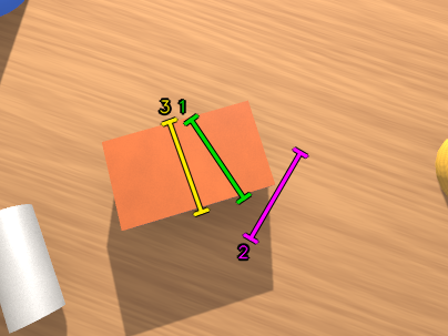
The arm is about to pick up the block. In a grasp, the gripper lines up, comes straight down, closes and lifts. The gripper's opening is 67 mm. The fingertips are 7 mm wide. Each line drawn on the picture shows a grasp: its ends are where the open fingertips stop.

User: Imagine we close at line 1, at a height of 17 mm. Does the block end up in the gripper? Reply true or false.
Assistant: true
